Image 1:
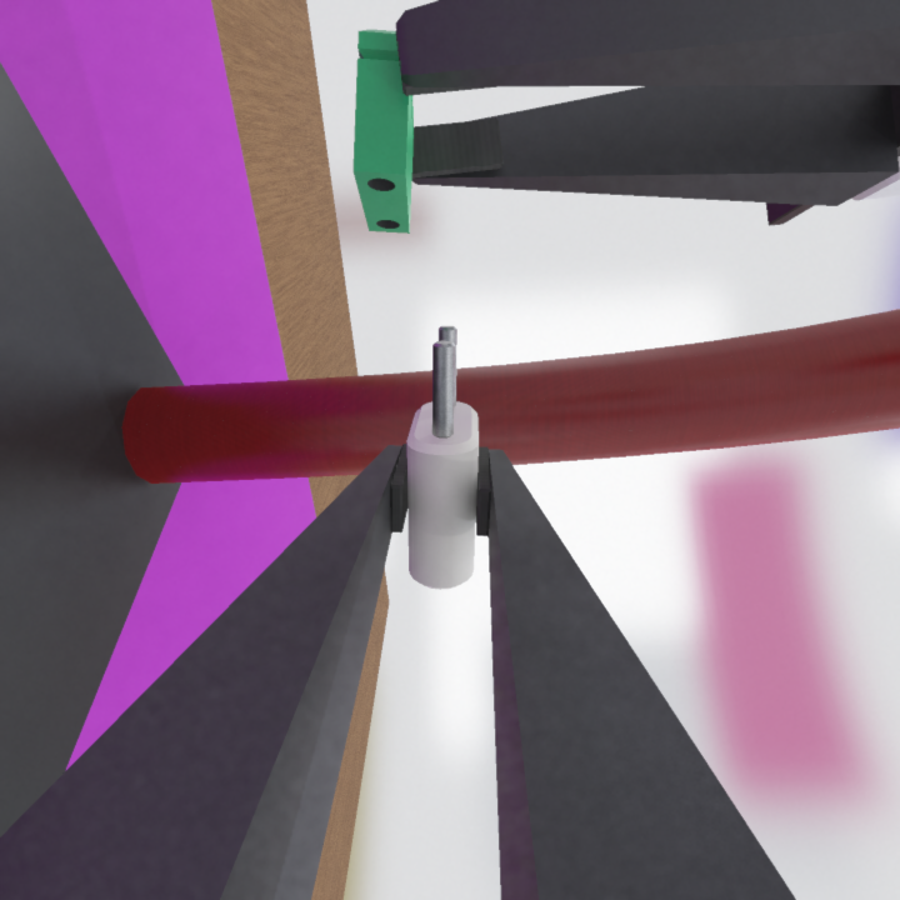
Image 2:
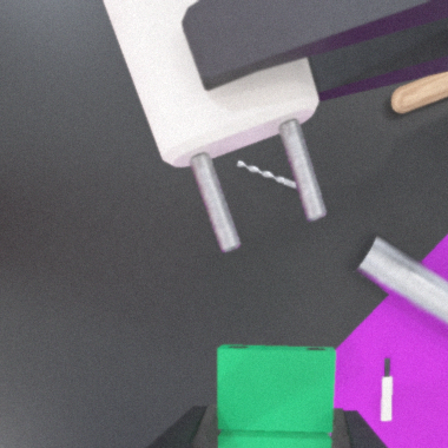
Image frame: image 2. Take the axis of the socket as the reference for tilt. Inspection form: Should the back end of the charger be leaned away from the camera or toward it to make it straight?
The back end should be leaned 2° away from the camera.

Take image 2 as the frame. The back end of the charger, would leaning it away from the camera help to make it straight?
Yes

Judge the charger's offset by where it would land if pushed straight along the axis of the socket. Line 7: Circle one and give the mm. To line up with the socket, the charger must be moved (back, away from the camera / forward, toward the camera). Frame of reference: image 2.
Back, away from the camera, 13.5 mm

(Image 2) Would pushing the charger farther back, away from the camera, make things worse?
No

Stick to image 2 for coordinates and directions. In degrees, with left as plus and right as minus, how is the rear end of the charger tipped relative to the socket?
+20°

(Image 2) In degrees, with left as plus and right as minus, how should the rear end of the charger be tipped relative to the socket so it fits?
-20°

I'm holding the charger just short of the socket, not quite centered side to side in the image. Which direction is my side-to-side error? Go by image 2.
Leftward.

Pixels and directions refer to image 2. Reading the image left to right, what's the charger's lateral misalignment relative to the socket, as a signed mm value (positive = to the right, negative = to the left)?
-1.1 mm

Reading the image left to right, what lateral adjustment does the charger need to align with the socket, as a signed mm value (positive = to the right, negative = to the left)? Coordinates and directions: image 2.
+1.1 mm
